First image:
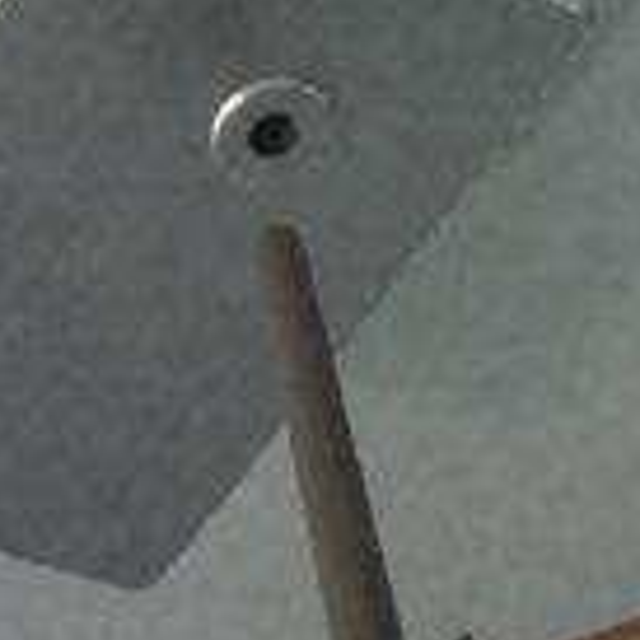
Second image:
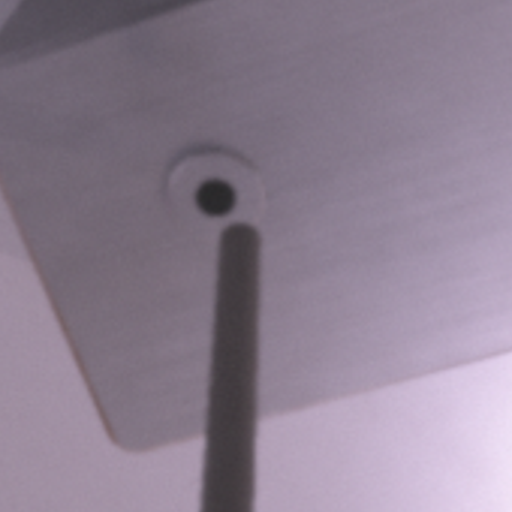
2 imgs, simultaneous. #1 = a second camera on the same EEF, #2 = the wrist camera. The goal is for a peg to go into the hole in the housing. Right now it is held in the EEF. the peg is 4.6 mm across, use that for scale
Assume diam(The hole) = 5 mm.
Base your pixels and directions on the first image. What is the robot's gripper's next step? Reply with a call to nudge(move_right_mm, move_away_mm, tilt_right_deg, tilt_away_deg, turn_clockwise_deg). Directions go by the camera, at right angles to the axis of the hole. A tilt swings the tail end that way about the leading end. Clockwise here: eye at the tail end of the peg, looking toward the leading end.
nudge(3.0, -1.4, 4, 9, 0)
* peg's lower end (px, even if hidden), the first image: [276, 243]
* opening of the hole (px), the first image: [273, 135]
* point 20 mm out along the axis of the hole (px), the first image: [330, 287]
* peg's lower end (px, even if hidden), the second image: [240, 237]
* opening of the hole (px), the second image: [215, 198]
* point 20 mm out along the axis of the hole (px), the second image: [204, 274]
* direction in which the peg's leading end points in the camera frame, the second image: [0.08, -0.47, 0.88]
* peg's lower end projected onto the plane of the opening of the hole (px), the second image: [244, 195]
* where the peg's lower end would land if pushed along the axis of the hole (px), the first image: [246, 159]
